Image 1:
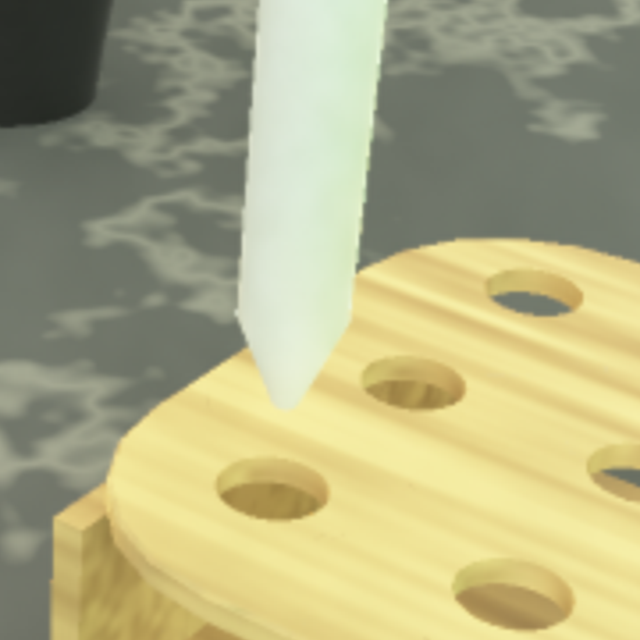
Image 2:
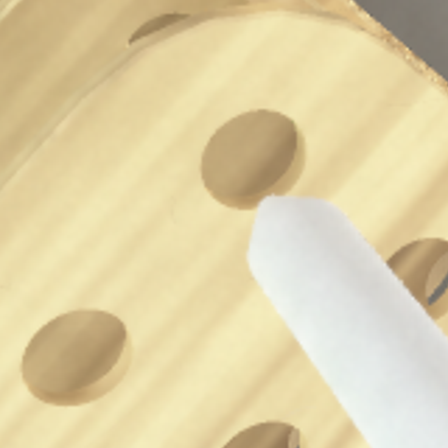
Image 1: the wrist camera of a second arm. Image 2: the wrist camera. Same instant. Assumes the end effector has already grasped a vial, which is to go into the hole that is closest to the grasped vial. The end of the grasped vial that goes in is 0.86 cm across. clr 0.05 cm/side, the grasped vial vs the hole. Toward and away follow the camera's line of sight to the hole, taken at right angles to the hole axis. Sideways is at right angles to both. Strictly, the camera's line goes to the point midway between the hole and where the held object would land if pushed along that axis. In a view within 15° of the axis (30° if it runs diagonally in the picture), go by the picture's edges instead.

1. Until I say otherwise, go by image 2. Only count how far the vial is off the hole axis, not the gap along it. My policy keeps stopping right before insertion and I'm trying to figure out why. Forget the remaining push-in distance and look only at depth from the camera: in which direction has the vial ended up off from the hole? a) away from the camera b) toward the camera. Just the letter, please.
b
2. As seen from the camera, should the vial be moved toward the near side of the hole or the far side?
far
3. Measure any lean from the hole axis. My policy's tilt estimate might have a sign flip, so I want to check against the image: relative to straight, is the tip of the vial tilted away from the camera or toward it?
The tip is tilted away from the camera.
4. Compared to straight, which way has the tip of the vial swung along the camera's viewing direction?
Away from the camera
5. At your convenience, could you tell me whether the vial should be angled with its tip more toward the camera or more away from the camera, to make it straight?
Toward
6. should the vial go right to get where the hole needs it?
yes
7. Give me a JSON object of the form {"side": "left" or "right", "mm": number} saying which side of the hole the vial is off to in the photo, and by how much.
{"side": "left", "mm": 1.4}
